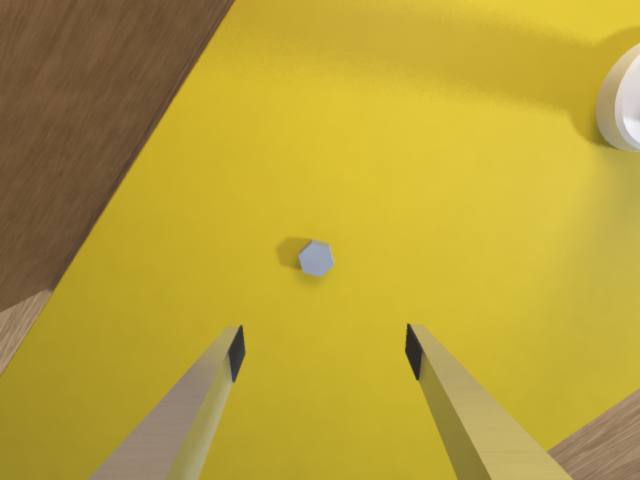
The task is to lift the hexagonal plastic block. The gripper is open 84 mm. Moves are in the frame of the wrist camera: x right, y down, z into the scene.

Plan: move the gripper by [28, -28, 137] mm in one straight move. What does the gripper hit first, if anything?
The hexagonal plastic block
